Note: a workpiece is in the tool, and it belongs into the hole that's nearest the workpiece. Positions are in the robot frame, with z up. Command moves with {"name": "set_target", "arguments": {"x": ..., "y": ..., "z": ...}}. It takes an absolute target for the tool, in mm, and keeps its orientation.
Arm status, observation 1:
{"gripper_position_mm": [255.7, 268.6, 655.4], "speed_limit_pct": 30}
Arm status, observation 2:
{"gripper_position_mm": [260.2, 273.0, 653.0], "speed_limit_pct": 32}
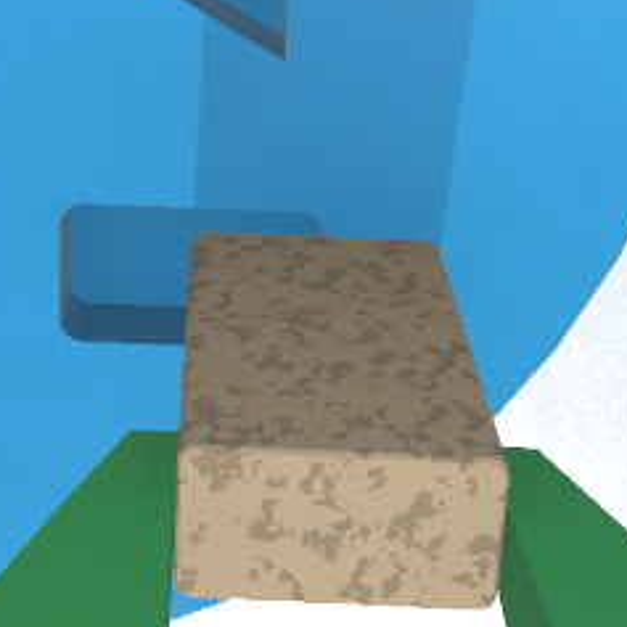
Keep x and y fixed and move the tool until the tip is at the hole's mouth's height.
{"name": "set_target", "arguments": {"x": 260.2, "y": 273.0, "z": 650.5}}

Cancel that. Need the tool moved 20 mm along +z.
{"name": "set_target", "arguments": {"x": 260.2, "y": 273.0, "z": 673.0}}
